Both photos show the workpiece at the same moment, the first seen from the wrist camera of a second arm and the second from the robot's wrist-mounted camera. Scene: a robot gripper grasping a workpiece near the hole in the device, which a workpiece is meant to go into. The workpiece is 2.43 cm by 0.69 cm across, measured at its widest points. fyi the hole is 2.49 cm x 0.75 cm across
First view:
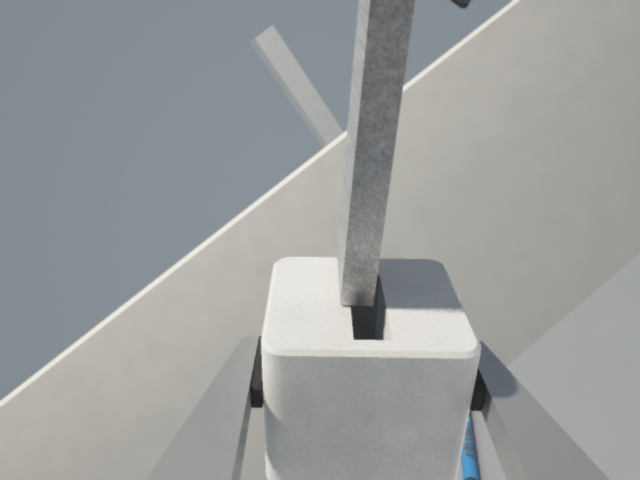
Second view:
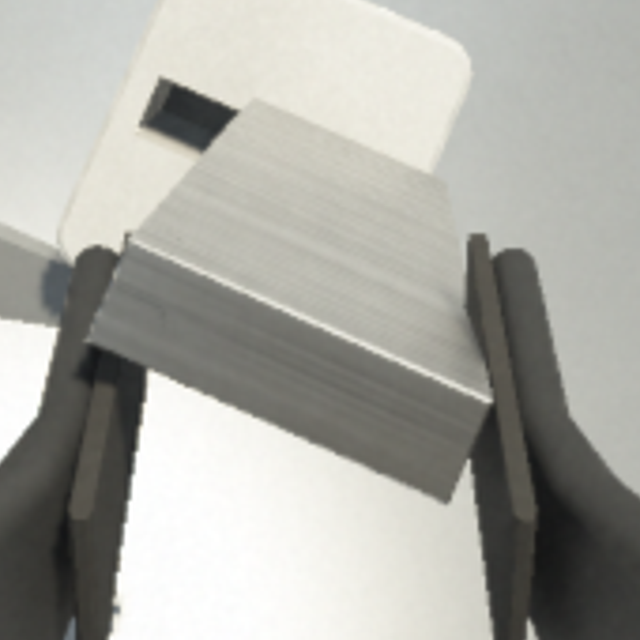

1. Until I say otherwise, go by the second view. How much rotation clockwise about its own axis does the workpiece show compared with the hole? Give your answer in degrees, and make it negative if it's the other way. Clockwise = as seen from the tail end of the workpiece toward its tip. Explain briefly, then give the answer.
Across its tip, its midline runs from [242, 123] to [434, 208]
Matched to the hole, that would run from [242, 123] to [434, 208]
So it's rolled about 0°
=> 0
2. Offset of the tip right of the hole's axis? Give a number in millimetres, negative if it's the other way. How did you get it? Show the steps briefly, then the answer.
Tip at [337, 165], hole at [244, 148]
Gap along the axis ≈ 0.8 mm
Pushed straight in, it lands at [337, 164]
Its miss has a component of 93.5 px right
Scale that way ≈ 8.58 px/mm
Offset = 93.5 / 8.58 = 10.9 mm
=> 10.9
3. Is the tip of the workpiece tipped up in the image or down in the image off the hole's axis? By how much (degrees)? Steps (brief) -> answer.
Tip at [337, 165]
50 mm back along its center line: [314, 260]
If it were straight, that would be at [349, 245]
The difference has a component of 14.6 px down in the image
At about 12.42 px/mm, that's 14.6 / 12.42 = 1.2 mm
Its tail end leans asin(1.2 / 50) = 1° that way, so its tip points up in the image
=> up, 1°
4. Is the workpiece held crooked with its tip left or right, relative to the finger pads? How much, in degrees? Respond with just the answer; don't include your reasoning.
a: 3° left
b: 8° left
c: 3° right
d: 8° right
c
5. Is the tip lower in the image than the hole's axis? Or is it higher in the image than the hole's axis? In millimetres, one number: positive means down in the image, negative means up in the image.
2.0
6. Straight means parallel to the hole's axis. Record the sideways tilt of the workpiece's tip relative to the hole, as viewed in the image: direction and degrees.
Right, 3°
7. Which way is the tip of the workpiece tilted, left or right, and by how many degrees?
Right, 3 degrees
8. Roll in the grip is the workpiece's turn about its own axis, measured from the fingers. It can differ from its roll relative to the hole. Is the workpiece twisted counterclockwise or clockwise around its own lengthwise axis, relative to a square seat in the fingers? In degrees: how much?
clockwise, 23°
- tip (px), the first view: [353, 274]
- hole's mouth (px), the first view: [367, 304]
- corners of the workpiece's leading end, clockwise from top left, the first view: [336, 247], [364, 249], [372, 307], [339, 305]
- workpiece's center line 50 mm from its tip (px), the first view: [378, 43]
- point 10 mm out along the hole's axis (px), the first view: [370, 262]
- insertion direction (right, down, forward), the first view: [-0.02, 0.90, 0.44]
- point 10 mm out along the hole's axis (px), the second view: [240, 158]
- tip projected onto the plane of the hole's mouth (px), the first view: [352, 277]
